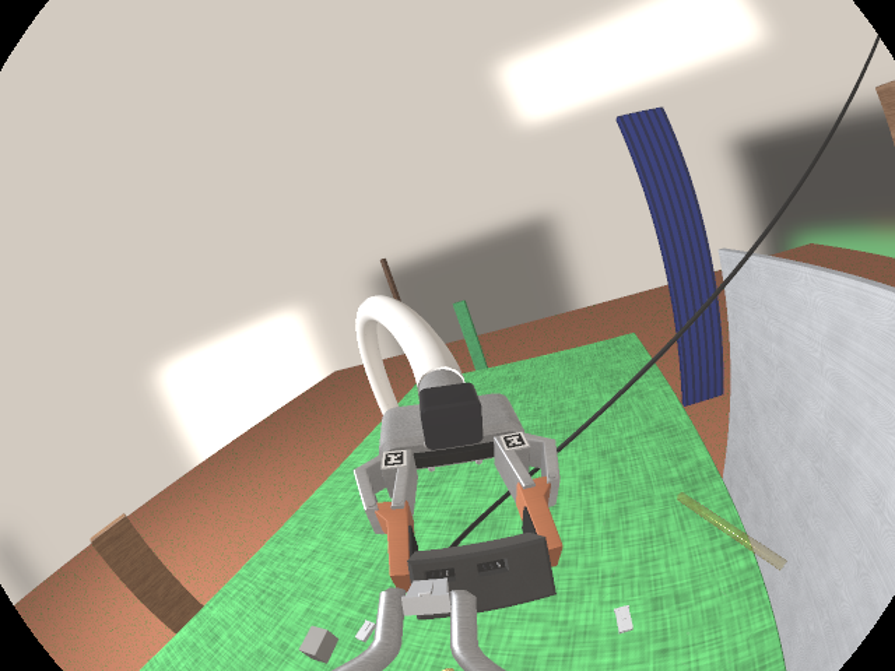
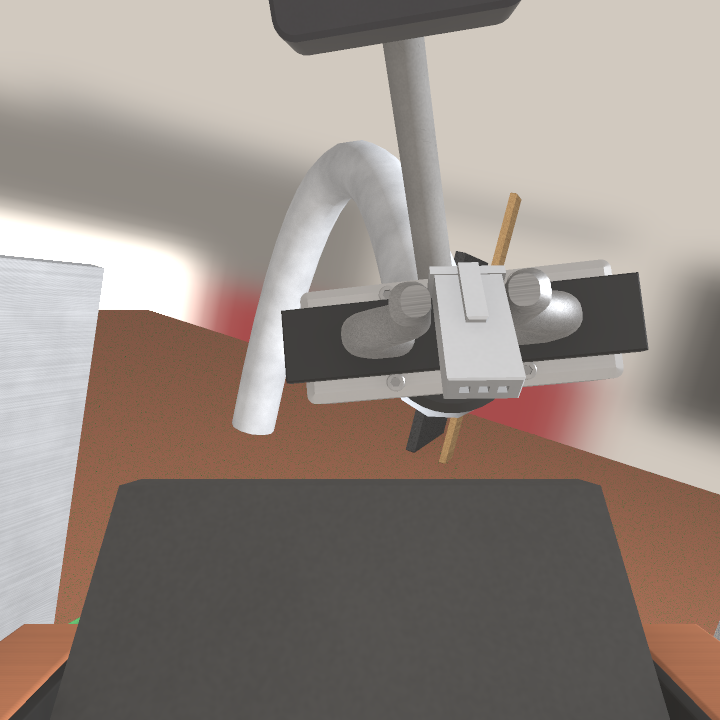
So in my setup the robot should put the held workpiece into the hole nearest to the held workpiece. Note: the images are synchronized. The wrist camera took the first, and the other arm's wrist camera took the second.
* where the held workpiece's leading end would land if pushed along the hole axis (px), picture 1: (433, 576)

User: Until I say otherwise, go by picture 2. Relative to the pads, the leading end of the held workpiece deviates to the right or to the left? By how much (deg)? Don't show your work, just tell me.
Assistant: 0°

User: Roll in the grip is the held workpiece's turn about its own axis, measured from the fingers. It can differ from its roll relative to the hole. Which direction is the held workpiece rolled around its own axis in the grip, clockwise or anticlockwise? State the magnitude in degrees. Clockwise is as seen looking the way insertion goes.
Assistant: 7° anticlockwise
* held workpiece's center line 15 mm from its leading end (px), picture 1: (428, 596)
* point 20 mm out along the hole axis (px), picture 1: (437, 587)
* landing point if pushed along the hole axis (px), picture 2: (502, 499)
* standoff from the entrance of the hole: 18.3 mm
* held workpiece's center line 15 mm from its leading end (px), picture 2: (471, 319)
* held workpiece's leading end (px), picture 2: (483, 389)
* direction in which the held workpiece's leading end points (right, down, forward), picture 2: [0.00, 0.78, -0.62]
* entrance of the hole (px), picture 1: (439, 576)
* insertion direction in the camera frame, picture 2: [0.00, 0.78, -0.62]
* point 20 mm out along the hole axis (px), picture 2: (467, 381)
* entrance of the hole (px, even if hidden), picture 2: (485, 500)
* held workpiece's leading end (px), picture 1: (431, 586)
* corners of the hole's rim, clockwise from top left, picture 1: (423, 571), (453, 567), (456, 580), (425, 584)
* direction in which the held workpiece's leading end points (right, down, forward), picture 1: [0.00, 0.53, 0.85]

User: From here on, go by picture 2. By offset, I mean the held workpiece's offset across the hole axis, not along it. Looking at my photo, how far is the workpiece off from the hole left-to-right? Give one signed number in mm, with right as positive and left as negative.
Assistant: +2.3 mm

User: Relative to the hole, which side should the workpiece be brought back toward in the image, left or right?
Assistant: Left
